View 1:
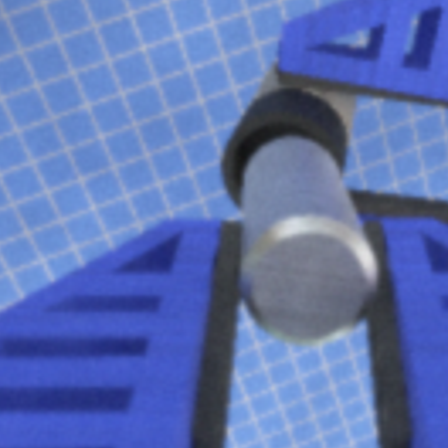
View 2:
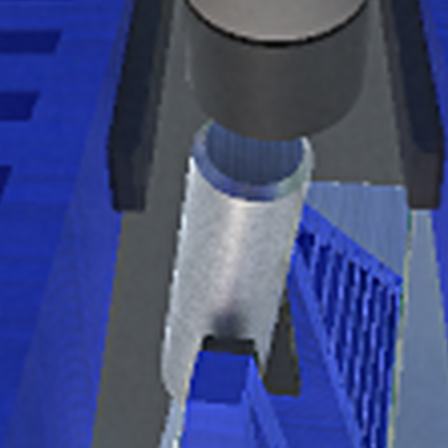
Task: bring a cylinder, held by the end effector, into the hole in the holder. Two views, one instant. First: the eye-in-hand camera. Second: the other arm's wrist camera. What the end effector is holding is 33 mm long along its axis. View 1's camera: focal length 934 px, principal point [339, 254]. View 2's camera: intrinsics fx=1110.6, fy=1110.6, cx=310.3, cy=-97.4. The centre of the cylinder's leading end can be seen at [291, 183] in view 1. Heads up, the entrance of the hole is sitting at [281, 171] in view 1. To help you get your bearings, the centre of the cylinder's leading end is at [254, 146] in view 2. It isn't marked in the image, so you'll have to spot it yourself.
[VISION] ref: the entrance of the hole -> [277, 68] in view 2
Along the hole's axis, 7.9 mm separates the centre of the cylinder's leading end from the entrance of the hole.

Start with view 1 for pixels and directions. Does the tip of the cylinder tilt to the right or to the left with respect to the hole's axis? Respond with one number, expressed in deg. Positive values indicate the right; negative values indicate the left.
-6

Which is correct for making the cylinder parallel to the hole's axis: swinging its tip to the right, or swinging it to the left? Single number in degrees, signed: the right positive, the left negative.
6

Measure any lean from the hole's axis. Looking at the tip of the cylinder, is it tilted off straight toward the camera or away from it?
Away

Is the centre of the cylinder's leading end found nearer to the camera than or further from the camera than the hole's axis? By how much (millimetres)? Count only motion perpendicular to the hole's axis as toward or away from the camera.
Nearer, 2.1 mm

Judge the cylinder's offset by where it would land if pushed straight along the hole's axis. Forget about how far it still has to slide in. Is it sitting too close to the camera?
Yes

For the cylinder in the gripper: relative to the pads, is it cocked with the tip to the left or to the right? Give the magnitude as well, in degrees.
Left, 3°
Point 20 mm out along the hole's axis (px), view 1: [256, 241]
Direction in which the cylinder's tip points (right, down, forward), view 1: [-0.09, -0.30, 0.95]
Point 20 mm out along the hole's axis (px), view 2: [277, 208]
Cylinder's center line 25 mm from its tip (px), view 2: [220, 326]
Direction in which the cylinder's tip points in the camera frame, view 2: [0.16, -0.81, -0.56]
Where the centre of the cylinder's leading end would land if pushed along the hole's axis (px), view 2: [253, 85]
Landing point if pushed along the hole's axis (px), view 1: [299, 159]

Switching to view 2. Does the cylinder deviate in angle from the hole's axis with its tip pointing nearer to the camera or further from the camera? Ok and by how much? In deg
Further, 7°
